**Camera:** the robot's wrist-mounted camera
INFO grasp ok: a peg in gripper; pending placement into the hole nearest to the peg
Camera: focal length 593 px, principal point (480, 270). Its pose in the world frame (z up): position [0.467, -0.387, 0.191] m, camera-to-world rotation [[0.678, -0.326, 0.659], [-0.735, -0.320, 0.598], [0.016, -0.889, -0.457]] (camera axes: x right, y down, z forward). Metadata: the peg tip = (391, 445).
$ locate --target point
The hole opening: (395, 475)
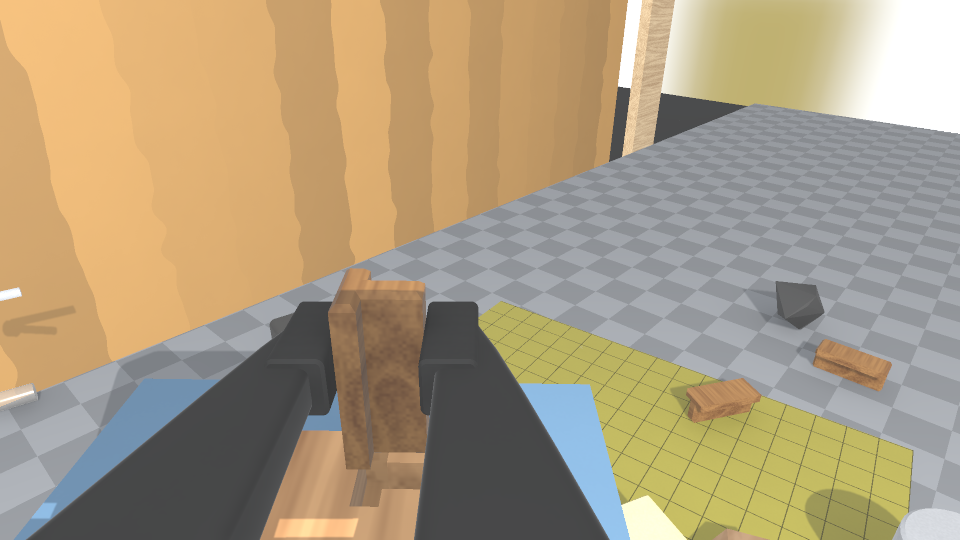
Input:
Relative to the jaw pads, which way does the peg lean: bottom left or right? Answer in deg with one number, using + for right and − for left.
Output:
-1

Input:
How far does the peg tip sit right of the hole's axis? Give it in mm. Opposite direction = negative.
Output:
0

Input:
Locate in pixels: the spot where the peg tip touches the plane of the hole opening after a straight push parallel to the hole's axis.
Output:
(393, 478)

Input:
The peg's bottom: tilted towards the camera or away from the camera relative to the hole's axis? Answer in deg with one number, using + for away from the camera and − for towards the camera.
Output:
0

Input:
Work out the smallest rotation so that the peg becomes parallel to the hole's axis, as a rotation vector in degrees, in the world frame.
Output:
[0, 0, 0]

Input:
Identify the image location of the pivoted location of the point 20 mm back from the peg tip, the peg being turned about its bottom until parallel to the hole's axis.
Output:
(385, 354)

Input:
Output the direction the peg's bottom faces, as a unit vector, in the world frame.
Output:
[0.00, 0.00, -1.00]

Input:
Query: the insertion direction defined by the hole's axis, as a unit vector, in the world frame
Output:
[0.00, 0.00, -1.00]

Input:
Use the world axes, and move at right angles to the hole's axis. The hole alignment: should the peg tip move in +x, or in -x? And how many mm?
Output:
+x, 1 mm

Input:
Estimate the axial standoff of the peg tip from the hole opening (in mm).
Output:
8 mm

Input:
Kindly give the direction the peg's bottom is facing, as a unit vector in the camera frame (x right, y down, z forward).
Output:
[-0.02, 0.89, 0.46]

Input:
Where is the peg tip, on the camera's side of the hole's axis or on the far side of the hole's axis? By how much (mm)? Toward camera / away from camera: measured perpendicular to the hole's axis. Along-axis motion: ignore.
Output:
Camera's side, 1 mm

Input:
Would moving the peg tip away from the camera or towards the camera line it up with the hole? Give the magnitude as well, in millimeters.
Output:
Away, 1 mm

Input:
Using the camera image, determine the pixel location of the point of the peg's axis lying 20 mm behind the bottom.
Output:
(385, 354)
